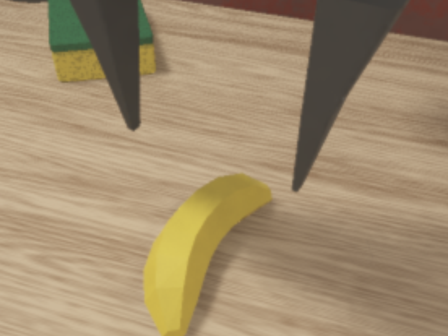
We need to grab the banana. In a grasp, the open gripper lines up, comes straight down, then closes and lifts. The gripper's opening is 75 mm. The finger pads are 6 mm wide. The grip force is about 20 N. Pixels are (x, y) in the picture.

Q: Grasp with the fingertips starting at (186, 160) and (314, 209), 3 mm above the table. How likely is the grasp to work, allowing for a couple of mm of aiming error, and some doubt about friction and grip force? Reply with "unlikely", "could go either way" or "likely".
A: could go either way
